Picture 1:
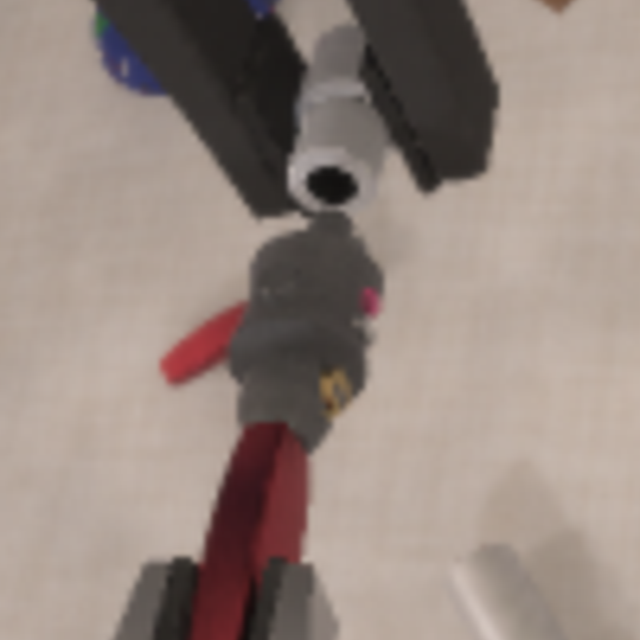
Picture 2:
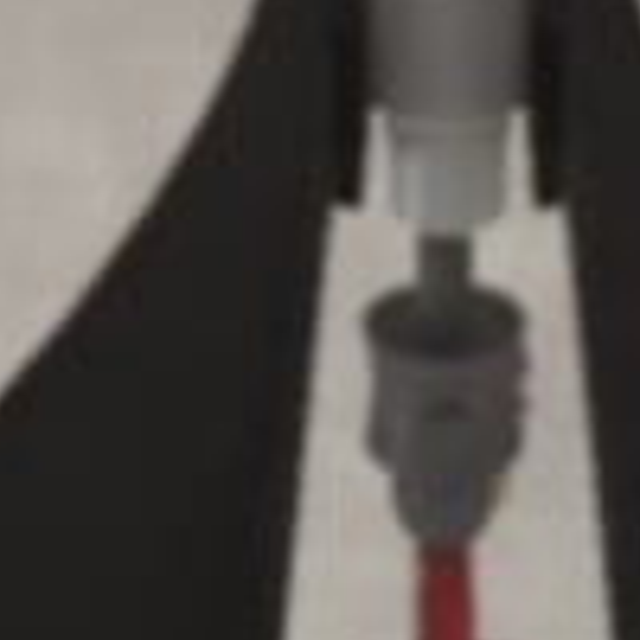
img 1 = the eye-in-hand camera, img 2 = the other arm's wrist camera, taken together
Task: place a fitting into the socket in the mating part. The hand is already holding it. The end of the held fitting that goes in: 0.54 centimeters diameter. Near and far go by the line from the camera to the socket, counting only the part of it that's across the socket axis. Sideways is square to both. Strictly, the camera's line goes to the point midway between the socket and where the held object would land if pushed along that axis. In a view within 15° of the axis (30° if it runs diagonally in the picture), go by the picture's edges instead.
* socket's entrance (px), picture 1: (331, 185)
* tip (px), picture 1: (331, 223)
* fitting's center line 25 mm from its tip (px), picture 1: (290, 390)
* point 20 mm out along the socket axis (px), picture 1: (298, 313)
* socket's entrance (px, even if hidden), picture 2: (447, 208)
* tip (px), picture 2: (444, 232)
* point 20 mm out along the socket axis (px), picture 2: (447, 403)
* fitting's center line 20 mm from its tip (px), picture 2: (444, 422)
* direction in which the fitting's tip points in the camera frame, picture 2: [0.00, -0.93, -0.36]
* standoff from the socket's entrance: 4 mm
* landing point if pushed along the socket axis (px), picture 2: (444, 196)
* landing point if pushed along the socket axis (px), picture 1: (337, 202)
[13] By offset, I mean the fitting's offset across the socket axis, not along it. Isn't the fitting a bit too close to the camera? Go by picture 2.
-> No
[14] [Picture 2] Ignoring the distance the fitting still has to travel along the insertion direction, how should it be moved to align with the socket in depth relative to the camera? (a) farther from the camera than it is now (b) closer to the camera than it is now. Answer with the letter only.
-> b
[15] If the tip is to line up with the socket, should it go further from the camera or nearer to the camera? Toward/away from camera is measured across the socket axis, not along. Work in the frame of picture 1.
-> nearer
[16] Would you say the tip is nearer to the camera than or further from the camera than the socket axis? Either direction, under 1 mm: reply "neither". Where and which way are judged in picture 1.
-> further
